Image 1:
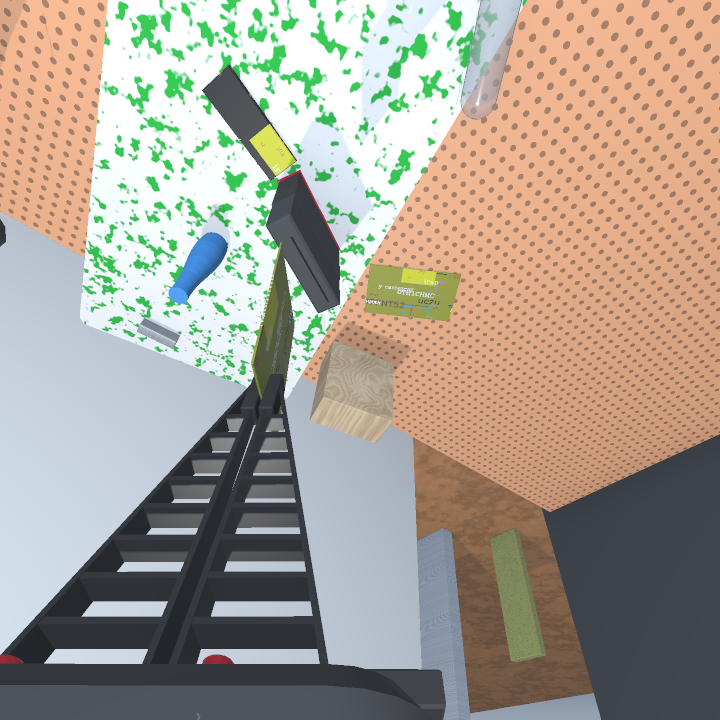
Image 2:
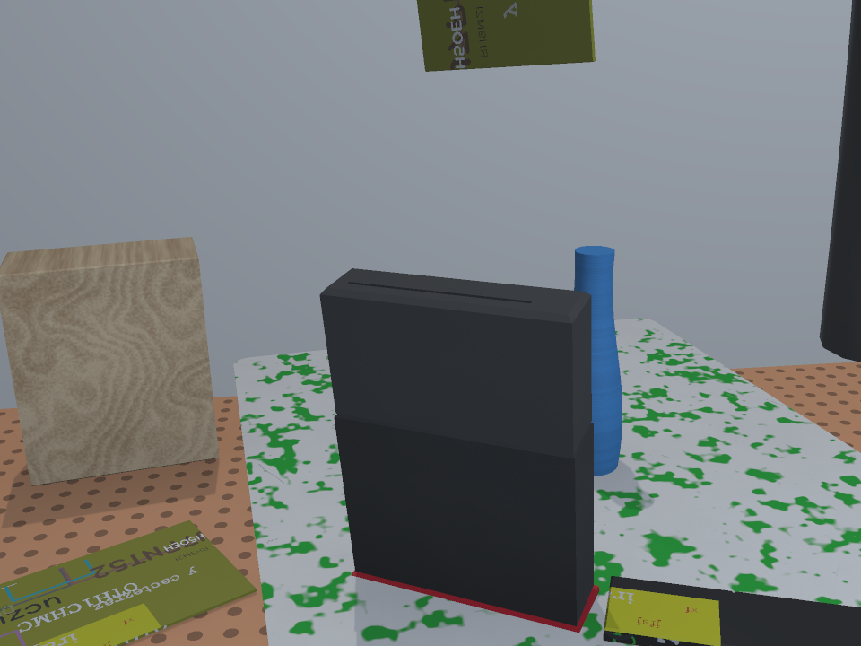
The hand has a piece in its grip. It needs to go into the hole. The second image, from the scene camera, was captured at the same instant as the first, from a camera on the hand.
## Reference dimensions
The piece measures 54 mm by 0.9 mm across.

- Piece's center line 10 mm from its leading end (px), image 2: (498, 22)
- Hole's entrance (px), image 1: (311, 271)
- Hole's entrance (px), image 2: (435, 292)
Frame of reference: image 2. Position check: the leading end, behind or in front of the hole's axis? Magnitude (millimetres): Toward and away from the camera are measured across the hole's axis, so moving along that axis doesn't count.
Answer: In front, 8.8 mm
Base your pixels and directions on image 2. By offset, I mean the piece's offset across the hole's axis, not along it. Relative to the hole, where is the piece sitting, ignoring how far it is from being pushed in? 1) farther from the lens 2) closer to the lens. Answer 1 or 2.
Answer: 2
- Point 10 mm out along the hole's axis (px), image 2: (432, 257)
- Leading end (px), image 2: (502, 67)
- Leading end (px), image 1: (288, 287)
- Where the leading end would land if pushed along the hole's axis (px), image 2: (512, 300)
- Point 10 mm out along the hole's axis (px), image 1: (310, 278)
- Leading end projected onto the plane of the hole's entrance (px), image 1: (295, 243)
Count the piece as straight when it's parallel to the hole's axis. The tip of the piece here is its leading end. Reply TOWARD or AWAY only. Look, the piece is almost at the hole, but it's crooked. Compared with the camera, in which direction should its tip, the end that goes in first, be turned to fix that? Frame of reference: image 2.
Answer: AWAY
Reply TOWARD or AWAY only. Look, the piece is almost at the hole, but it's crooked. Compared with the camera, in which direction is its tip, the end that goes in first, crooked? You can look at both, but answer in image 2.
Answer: TOWARD
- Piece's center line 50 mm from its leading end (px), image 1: (276, 349)
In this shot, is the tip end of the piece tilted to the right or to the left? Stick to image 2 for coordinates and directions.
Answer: It's tilted to the right.
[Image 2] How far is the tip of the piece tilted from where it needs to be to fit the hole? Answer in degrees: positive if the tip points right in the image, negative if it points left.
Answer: +3°
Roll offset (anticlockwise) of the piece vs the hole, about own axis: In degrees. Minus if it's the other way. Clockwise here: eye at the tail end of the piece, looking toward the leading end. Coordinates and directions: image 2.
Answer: -23
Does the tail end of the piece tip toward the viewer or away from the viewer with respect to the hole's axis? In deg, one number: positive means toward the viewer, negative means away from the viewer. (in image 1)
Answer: -7
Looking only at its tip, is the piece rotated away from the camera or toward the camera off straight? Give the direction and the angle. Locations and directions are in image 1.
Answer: Toward the camera, 7°
